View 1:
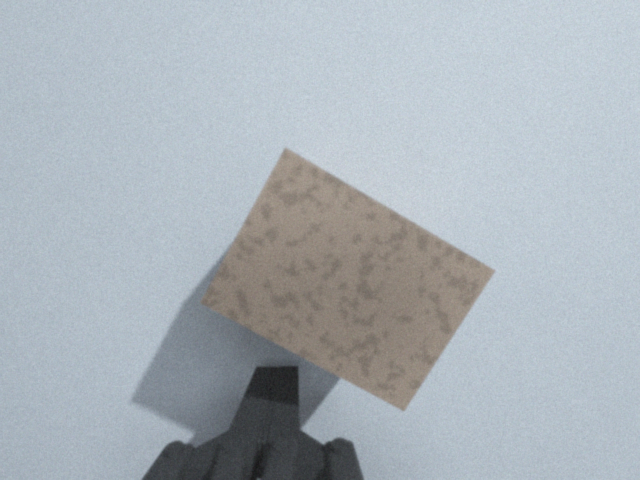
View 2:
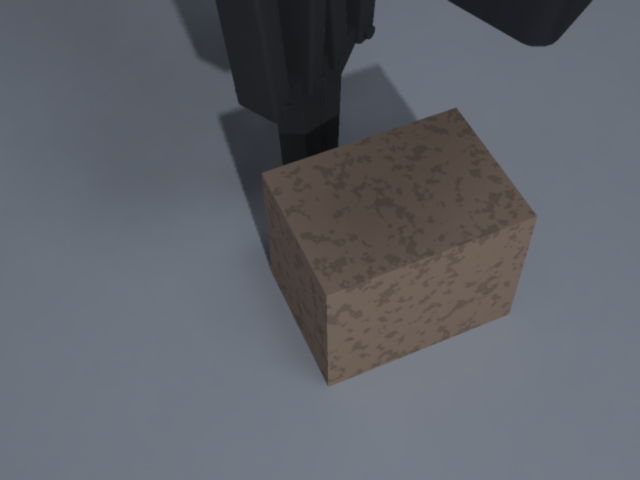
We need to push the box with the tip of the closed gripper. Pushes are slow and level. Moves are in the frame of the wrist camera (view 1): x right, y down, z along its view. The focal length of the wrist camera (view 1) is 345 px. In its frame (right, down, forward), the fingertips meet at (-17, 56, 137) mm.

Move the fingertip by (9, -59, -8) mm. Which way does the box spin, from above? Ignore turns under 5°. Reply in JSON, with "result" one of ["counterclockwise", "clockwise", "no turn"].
{"result": "clockwise"}

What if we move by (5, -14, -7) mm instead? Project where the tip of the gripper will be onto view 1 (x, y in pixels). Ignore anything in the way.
(289, 350)

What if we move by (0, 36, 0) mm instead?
(277, 469)
